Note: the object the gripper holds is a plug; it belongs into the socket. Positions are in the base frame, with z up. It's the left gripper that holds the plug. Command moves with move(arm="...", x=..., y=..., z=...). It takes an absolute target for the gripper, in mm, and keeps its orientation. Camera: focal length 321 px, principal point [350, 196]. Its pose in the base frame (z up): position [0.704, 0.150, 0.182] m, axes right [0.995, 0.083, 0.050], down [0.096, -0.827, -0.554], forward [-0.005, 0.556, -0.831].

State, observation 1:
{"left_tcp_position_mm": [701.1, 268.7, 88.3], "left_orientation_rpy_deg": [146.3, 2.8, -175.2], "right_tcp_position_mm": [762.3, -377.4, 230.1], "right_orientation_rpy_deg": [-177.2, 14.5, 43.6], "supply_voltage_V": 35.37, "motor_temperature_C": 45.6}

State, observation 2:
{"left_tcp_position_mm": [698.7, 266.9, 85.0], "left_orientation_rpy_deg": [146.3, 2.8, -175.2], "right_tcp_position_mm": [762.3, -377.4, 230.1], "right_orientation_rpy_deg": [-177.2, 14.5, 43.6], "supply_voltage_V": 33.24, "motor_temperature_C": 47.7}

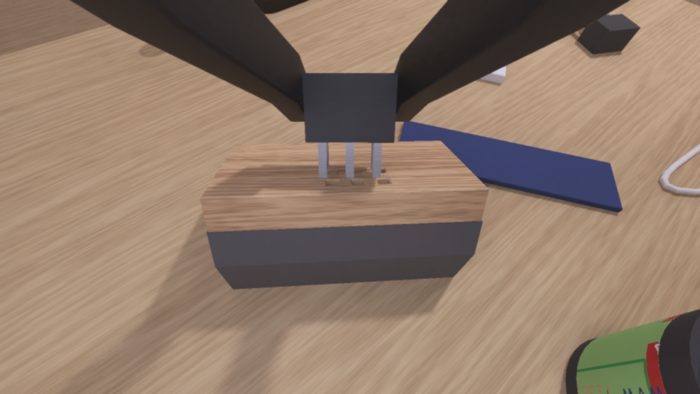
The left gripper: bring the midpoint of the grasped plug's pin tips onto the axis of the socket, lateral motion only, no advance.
move(arm="left", x=702.0, y=270.2, z=83.6)

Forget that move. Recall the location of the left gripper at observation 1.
[701.1, 268.7, 88.3]

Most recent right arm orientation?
[-177.2, 14.5, 43.6]

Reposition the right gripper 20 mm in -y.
move(arm="right", x=762.3, y=-397.4, z=230.1)
